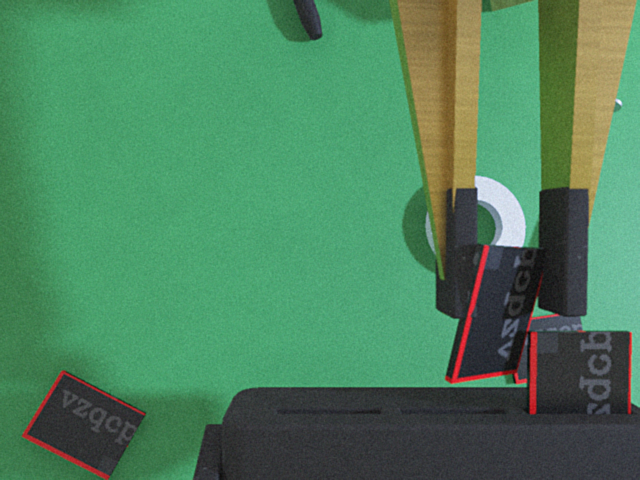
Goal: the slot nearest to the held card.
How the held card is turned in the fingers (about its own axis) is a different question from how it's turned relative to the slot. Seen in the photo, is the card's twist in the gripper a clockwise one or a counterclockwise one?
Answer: It's a counterclockwise twist.
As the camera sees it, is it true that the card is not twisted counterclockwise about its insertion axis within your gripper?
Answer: No
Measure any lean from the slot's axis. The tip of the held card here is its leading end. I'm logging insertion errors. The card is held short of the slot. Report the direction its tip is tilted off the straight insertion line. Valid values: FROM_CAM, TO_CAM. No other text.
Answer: FROM_CAM
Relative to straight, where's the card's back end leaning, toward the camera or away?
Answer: It's leaning toward the camera.
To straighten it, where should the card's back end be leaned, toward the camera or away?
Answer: It should be leaned away from the camera.
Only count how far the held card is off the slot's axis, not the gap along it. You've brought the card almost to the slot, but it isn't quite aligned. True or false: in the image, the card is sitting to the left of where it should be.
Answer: False
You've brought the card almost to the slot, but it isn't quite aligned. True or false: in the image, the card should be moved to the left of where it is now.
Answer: True
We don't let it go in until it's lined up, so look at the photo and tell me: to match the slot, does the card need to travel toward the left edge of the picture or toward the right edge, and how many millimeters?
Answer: Toward the left edge, 6.6 mm
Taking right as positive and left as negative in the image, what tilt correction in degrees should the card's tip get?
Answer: 12°
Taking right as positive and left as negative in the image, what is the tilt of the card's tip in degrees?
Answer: -12°
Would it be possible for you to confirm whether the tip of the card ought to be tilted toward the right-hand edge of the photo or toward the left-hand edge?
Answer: It ought to be tilted toward the right-hand edge.
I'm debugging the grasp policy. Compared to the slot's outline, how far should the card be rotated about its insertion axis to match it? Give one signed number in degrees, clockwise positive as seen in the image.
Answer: 34°
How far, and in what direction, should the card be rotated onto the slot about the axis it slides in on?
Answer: 34 degrees clockwise
